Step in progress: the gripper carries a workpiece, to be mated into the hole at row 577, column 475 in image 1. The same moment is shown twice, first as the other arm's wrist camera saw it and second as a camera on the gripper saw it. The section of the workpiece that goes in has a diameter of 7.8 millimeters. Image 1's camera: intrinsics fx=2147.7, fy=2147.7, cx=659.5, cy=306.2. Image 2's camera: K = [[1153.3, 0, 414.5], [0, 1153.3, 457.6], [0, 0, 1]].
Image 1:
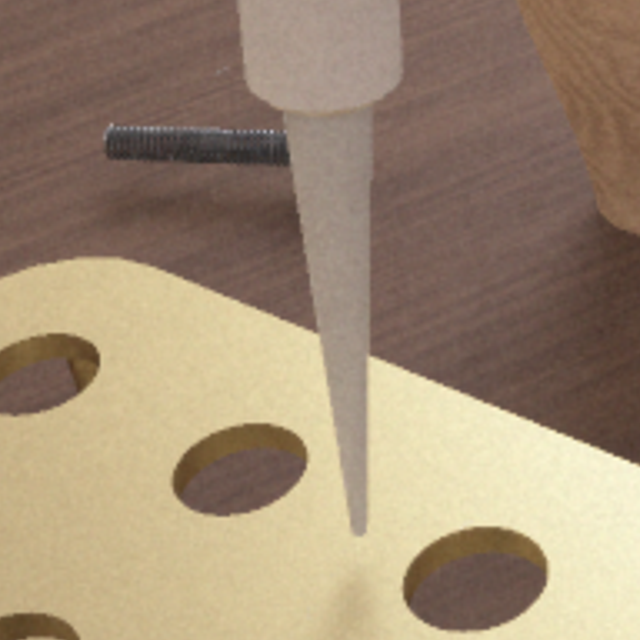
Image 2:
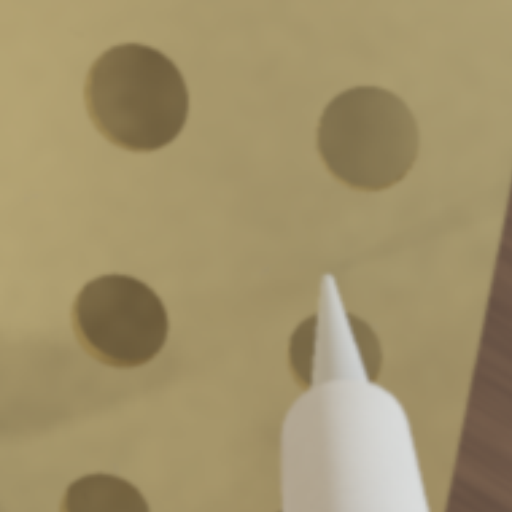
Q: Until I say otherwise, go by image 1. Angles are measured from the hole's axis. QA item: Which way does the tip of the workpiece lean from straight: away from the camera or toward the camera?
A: The tip leans 1.6° toward the camera.

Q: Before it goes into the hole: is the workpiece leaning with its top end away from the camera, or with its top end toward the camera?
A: away

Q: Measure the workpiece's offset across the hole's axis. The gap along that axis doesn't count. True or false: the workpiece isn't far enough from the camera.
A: False

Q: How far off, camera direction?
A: 7.5 mm too far from the camera.

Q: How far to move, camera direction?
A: 7.5 mm toward the camera.

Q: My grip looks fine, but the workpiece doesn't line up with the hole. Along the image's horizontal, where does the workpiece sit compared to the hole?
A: To the left of it.

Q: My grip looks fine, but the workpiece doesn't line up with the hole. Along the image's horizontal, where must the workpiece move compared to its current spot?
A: To the right of it.

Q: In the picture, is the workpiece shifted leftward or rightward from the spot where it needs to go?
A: It's shifted leftward.

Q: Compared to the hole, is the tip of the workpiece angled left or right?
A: Left.

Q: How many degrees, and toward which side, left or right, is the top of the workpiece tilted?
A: 7.5 degrees, right

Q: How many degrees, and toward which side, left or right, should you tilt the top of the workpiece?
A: 7.5 degrees, left
